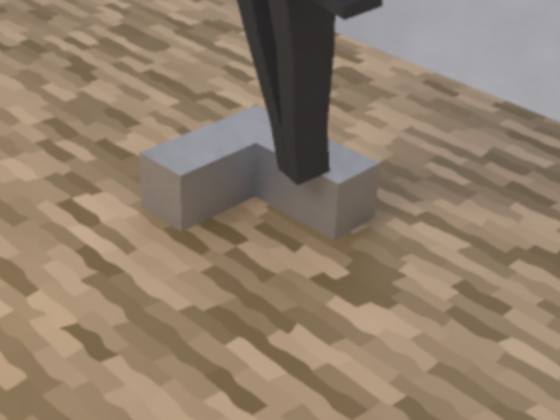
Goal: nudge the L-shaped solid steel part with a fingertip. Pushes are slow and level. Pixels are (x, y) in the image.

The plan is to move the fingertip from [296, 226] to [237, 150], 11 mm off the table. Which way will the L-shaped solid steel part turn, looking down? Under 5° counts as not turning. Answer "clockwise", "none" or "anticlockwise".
clockwise
